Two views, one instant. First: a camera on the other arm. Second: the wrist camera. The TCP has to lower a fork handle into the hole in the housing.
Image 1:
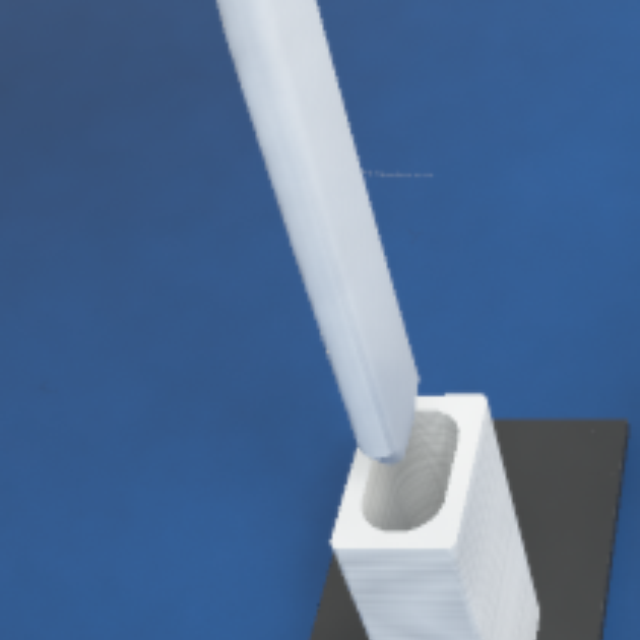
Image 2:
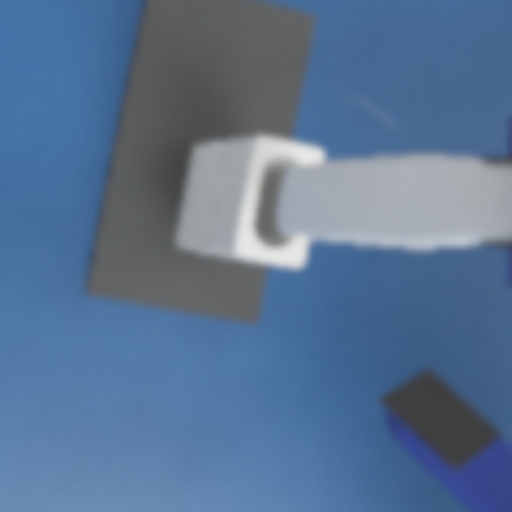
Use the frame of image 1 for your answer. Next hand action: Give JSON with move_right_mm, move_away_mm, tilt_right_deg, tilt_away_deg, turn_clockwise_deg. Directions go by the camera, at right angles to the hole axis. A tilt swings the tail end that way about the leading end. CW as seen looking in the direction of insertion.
{"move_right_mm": 0.4, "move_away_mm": -0.6, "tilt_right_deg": 0, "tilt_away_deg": 0, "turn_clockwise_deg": 0}
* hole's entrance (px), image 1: [410, 468]
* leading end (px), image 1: [397, 436]
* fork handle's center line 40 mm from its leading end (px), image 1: [307, 142]
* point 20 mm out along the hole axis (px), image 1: [370, 338]
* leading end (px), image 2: [286, 199]
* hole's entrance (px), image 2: [279, 202]
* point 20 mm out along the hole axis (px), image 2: [320, 202]
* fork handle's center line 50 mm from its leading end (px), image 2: [406, 200]
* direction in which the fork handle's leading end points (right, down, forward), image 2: [-0.50, 0.00, 0.86]
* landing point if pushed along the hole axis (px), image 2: [277, 199]
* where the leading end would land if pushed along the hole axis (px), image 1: [406, 466]
